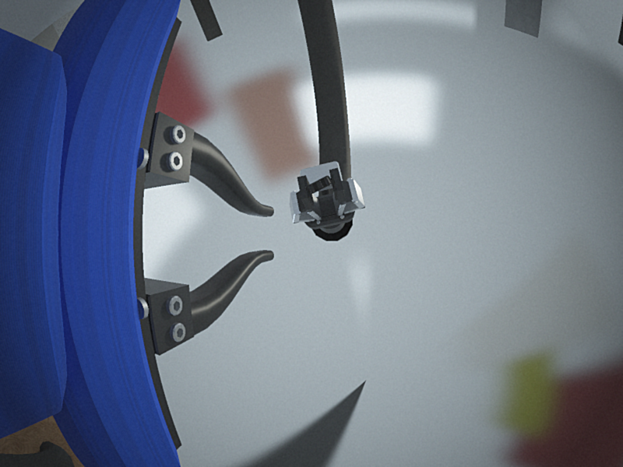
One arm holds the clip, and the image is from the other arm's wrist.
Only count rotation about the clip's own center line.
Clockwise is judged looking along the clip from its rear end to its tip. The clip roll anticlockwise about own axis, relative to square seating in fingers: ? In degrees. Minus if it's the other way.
-15
